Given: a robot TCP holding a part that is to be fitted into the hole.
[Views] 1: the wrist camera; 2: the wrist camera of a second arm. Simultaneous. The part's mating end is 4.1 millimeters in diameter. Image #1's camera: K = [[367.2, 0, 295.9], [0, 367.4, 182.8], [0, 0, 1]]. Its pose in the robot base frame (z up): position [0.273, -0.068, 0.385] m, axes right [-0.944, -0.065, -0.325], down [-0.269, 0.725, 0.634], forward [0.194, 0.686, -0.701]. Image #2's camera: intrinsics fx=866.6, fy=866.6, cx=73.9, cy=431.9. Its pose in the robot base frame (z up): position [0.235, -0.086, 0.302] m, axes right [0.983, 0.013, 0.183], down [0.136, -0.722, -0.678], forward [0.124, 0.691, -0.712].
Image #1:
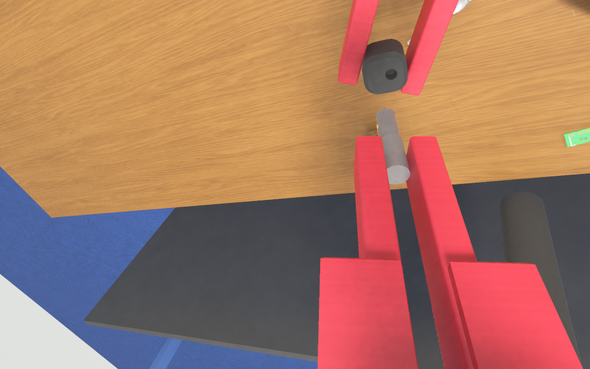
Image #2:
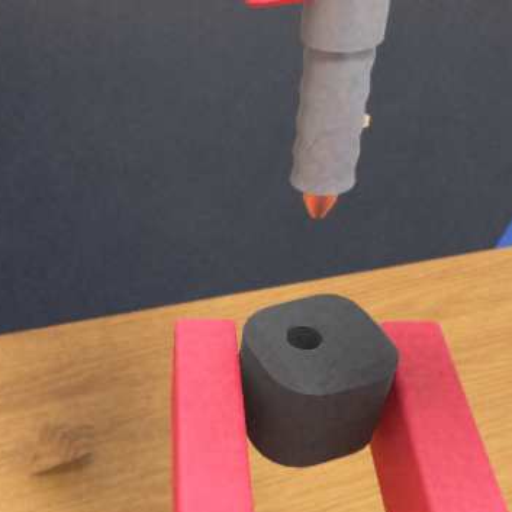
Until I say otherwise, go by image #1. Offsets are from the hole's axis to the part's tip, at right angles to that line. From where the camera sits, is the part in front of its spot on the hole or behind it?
behind
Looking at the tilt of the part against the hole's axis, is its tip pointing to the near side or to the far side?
near side
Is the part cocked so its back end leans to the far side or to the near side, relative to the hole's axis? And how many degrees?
4° to the far side
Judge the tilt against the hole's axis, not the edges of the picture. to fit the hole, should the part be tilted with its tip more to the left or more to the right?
right
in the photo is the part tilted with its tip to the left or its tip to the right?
left
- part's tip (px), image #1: (384, 109)
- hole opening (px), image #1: (391, 74)
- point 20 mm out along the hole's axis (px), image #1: (394, 97)
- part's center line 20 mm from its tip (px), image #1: (389, 139)
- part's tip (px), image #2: (317, 214)
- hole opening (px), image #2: (304, 336)
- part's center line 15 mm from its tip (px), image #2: (332, 101)
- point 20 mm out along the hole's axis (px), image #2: (335, 205)
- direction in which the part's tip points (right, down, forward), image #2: [0.08, 0.71, 0.70]
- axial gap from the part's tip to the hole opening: 12.0 mm
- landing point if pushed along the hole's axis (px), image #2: (301, 288)
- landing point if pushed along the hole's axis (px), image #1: (382, 95)
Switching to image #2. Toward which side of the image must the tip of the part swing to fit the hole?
Left
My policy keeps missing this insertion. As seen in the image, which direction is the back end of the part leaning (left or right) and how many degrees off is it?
Left, 4 degrees
